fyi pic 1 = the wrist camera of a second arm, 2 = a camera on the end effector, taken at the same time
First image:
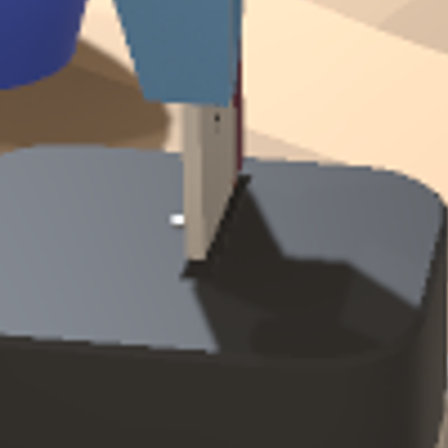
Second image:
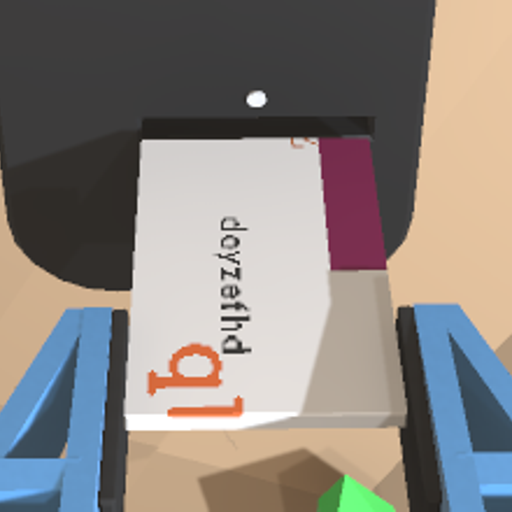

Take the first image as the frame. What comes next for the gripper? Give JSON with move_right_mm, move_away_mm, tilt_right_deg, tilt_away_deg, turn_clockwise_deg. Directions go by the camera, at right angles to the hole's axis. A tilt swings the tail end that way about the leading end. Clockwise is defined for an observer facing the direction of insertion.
{"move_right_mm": 0.1, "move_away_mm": 0.1, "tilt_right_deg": 0, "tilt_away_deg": 0, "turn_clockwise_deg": 0}
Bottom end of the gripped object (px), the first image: x=216, y=209
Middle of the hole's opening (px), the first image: x=217, y=225
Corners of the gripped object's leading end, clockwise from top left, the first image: x=227, y=160, x=244, y=161, x=204, y=260, x=186, y=259
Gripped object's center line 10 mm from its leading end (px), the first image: x=214, y=134
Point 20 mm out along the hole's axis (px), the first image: x=213, y=75
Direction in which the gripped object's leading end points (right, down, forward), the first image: [-0.04, 0.89, 0.45]
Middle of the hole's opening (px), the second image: x=255, y=129
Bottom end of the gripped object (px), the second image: x=255, y=144
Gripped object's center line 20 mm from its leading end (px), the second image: x=261, y=303
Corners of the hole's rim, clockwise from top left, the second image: x=140, y=120, x=371, y=118, x=369, y=137, x=141, y=139
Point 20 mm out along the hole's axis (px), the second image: x=262, y=284
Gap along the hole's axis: 2.3 mm
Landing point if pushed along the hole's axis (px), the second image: x=254, y=129
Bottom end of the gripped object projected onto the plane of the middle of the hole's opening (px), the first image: x=216, y=225
